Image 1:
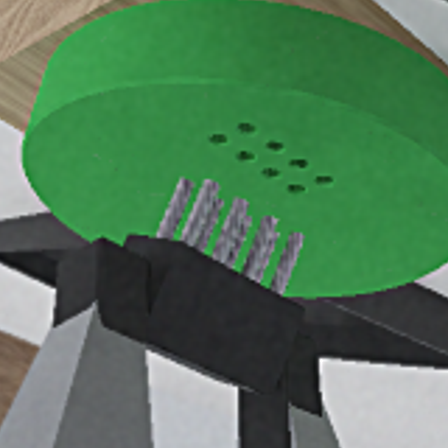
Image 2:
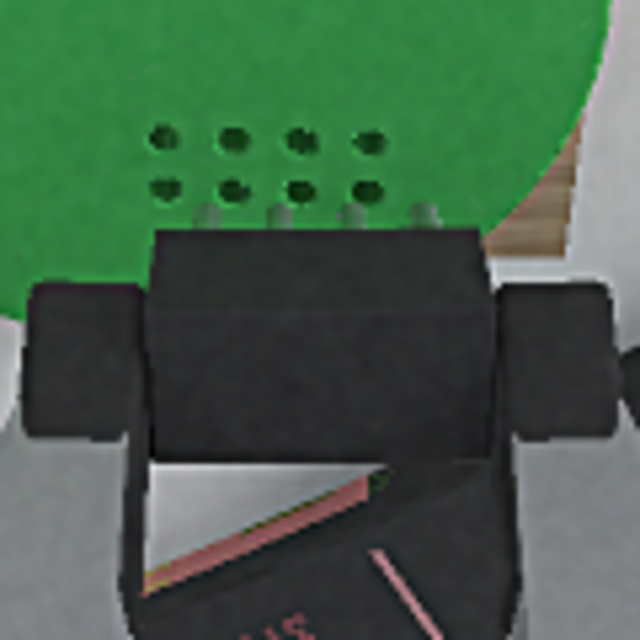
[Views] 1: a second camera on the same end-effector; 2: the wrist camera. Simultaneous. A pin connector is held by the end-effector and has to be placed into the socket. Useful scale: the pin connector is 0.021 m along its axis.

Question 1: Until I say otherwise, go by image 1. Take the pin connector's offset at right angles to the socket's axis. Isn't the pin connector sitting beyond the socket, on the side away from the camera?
No
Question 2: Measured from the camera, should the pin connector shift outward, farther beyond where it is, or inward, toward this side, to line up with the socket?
Outward
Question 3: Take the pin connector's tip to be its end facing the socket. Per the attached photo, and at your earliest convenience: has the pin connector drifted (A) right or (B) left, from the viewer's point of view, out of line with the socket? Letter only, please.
B
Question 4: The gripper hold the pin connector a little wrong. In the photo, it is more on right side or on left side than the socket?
Left side
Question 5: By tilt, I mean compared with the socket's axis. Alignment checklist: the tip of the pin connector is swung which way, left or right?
right
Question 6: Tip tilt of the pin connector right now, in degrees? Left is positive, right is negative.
-12°
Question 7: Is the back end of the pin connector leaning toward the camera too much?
No
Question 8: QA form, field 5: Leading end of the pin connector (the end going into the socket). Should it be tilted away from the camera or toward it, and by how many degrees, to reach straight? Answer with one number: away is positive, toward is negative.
12°
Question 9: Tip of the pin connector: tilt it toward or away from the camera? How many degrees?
Away, 12°
